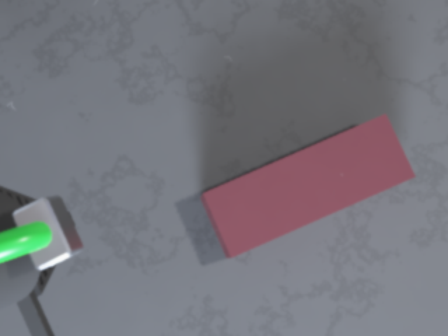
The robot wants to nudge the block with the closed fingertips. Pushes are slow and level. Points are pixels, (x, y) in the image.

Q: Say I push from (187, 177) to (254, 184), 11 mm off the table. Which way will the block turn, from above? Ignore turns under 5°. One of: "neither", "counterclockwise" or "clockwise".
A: counterclockwise
